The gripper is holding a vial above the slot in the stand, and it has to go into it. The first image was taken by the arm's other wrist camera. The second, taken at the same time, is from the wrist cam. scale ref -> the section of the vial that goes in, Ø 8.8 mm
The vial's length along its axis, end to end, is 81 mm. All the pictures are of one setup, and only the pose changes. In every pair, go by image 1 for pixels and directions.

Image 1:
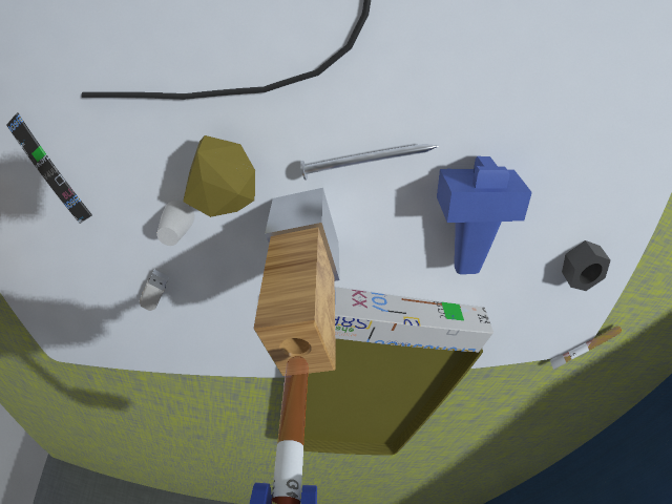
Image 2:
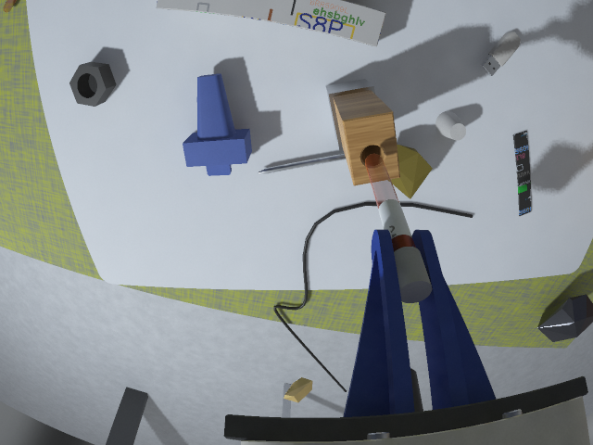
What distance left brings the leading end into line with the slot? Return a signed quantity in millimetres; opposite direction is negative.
1.4
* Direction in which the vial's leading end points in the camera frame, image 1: [0.00, -0.54, 0.84]

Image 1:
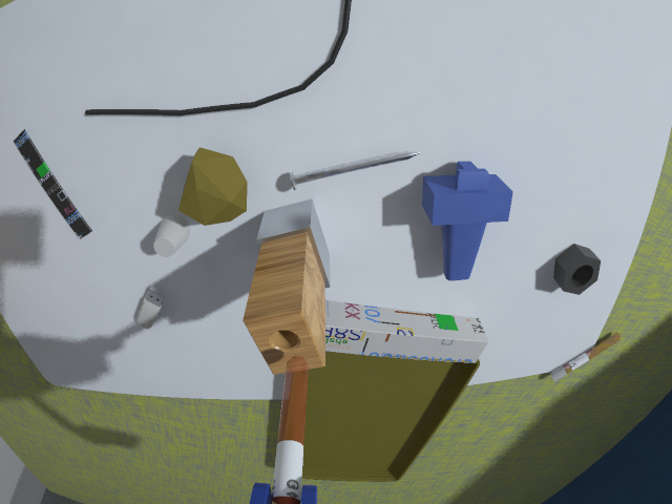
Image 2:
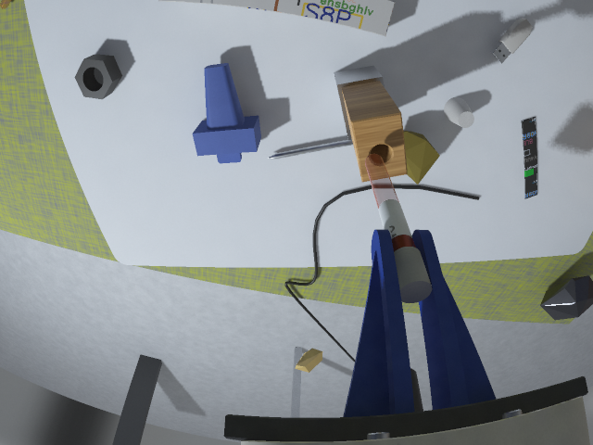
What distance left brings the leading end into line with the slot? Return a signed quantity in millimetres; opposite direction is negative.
6.1
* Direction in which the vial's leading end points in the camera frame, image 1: [0.00, -0.54, 0.84]

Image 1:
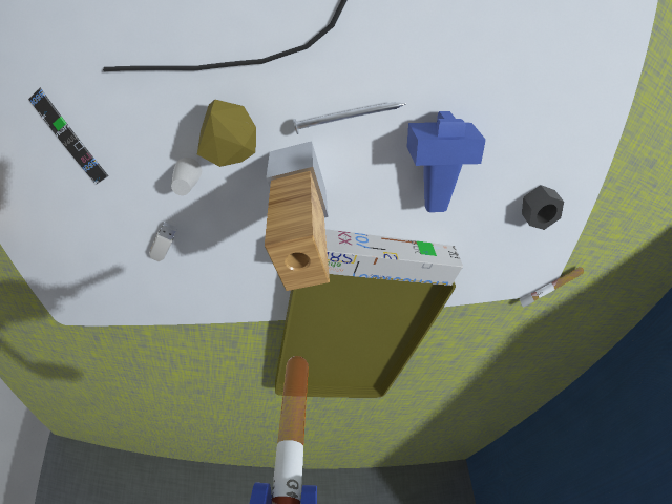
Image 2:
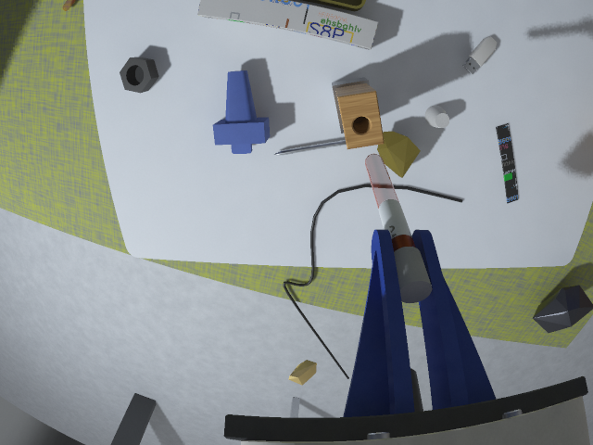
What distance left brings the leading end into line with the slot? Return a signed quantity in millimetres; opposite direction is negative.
-0.3
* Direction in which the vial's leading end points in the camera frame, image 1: [0.00, -0.54, 0.84]

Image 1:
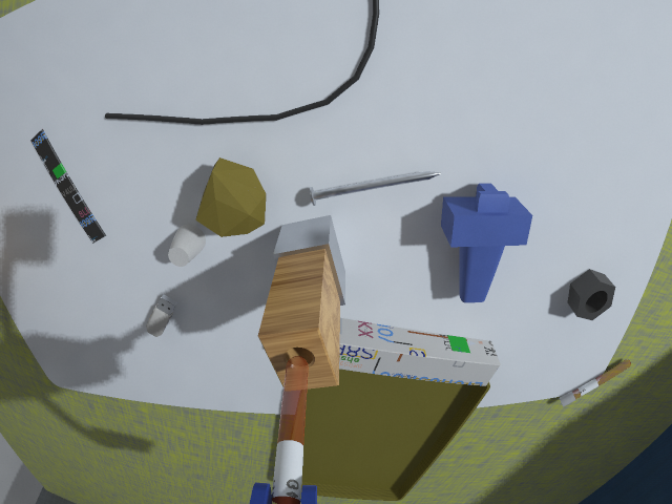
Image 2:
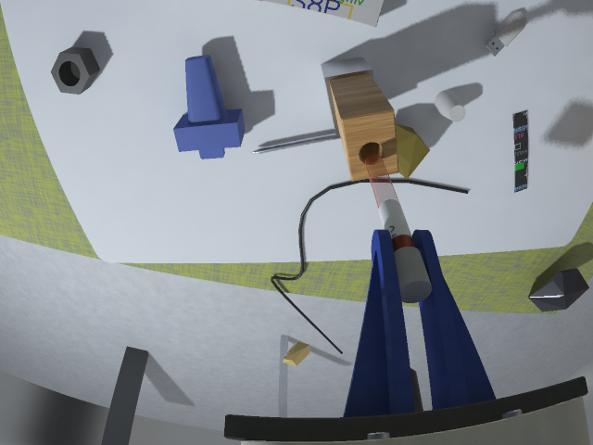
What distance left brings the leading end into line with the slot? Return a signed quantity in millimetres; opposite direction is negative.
-0.3
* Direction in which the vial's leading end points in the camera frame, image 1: [0.00, -0.54, 0.84]

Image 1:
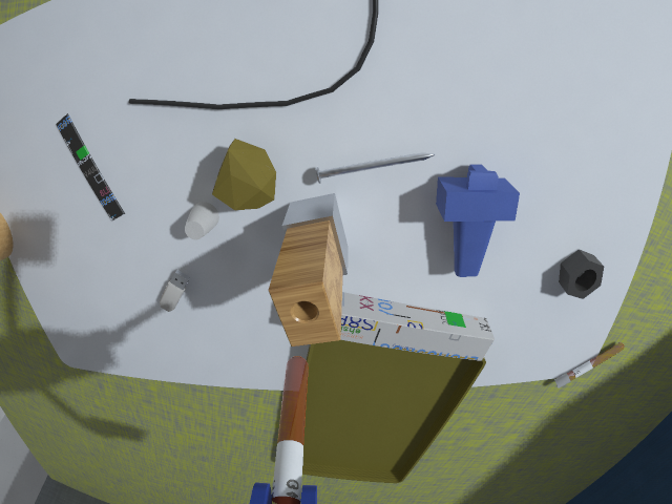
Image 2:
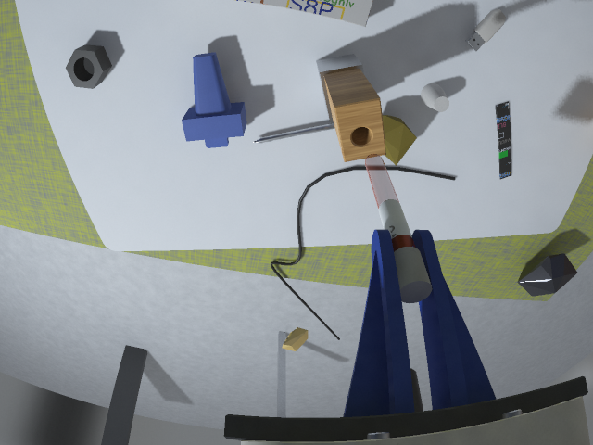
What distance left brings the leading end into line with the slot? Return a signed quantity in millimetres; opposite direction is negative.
0.3
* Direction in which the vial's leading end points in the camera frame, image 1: [0.00, -0.54, 0.84]

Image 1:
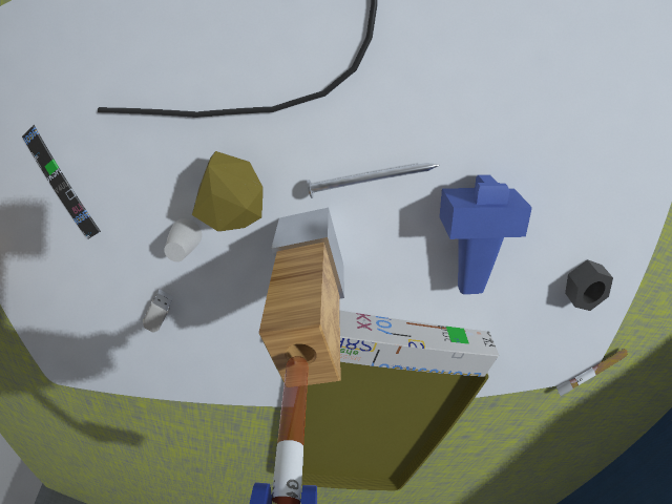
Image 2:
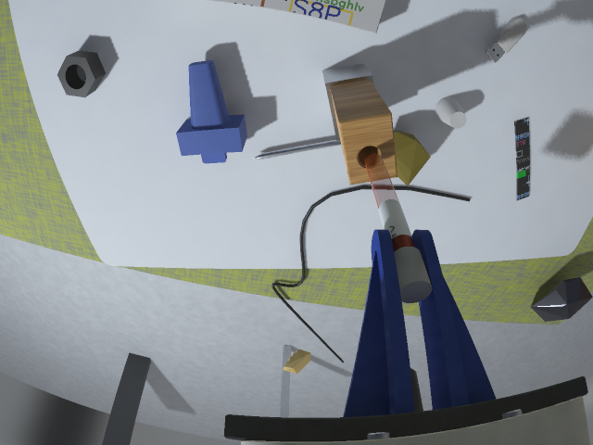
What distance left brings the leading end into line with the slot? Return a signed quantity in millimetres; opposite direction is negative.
-0.8
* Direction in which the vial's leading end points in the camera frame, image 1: [0.00, -0.54, 0.84]
